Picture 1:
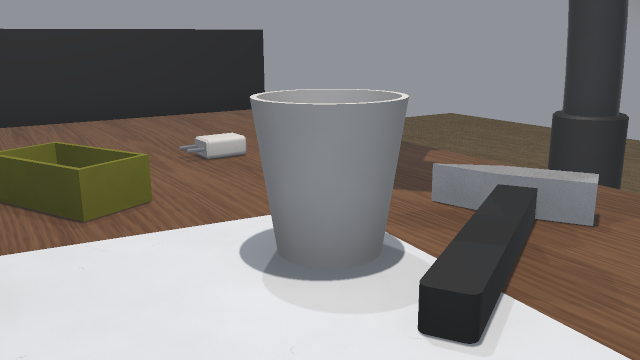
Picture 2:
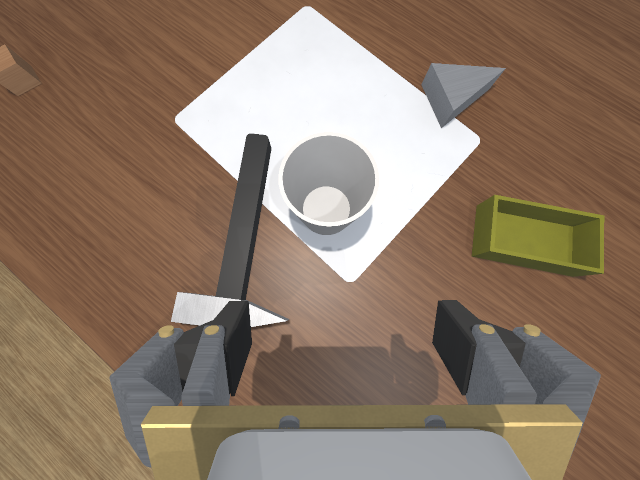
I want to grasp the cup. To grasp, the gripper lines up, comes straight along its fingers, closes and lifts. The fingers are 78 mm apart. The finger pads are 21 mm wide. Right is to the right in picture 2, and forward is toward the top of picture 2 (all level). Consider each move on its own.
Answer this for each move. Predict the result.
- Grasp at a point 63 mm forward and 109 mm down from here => A finger catches its edge, and pushes it aside.
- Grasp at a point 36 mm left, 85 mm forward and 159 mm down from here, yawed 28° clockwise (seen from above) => A finger catches its edge, and pushes it aside.
